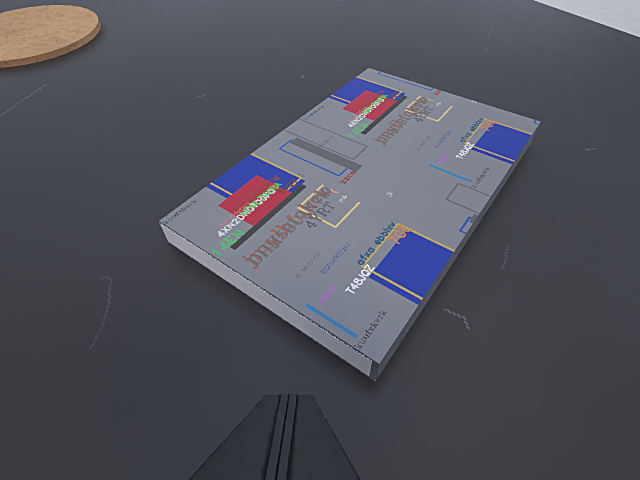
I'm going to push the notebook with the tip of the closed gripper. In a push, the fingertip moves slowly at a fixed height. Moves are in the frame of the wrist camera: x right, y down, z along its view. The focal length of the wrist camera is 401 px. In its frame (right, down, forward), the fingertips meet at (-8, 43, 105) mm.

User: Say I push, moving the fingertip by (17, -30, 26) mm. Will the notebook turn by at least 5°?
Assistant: No.
